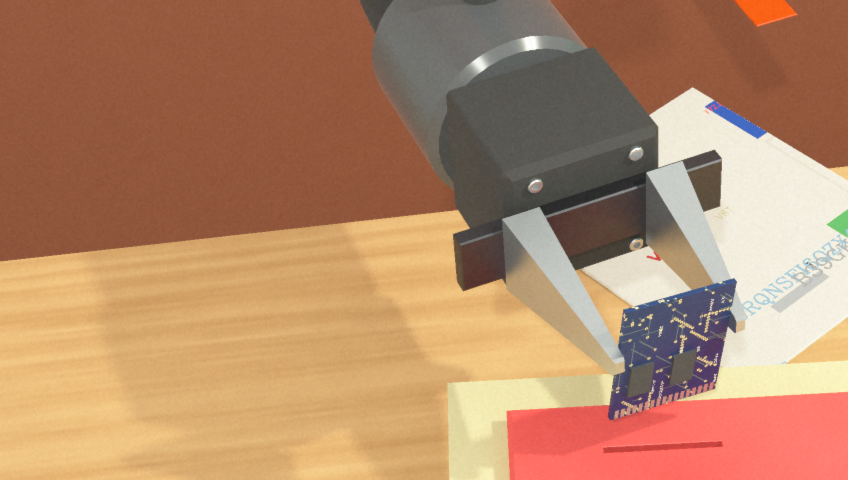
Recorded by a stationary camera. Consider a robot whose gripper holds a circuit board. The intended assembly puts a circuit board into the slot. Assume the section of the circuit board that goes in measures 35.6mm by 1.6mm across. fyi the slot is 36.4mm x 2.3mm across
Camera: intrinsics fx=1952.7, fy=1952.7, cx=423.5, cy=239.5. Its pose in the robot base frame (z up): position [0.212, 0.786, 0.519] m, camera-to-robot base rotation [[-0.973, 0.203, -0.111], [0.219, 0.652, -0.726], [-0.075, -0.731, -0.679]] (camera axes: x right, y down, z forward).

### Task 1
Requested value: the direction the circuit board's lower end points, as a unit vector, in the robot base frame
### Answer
[0.09, -0.06, -0.99]

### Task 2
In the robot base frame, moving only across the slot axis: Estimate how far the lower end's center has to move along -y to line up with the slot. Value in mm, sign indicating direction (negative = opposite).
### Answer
-3.4

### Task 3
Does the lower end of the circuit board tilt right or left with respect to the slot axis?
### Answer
left

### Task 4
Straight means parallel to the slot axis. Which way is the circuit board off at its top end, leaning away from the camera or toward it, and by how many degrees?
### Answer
Toward the camera, 1.8°

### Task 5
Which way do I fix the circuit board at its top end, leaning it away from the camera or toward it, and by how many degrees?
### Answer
Away from the camera, 1.8°

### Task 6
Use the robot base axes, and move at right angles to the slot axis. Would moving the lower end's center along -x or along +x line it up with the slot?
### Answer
+x

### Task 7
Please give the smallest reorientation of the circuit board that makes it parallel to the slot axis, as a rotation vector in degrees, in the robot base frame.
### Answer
[4, 5, 0]

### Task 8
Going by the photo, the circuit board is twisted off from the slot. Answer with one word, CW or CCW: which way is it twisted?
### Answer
CCW

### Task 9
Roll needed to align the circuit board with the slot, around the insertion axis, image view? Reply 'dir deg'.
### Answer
cw 21.3

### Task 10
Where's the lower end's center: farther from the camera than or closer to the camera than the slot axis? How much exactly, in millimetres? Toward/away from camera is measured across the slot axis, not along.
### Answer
farther, 3.4 mm

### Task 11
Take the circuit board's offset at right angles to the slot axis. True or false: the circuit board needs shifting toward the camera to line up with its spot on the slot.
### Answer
True

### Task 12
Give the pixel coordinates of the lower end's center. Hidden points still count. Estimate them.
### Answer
(661,403)

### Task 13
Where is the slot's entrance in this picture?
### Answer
(662,446)

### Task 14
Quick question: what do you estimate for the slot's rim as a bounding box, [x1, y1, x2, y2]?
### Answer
[603, 440, 722, 452]

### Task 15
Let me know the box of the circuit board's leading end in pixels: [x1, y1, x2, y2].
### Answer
[607, 385, 715, 421]

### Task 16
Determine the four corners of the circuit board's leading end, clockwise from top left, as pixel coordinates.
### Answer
(607,417), (712,385), (715,389), (609,421)

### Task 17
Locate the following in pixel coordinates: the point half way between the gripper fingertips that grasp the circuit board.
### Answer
(680,346)

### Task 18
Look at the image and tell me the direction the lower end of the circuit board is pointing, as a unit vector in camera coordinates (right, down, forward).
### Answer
[-0.03, 0.70, 0.71]

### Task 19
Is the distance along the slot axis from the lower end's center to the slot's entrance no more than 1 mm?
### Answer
no

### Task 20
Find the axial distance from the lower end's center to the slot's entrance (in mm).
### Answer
16.0 mm

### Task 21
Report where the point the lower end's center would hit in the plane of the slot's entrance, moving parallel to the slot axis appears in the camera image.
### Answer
(661,438)

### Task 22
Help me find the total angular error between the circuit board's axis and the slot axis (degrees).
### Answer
6.3 deg
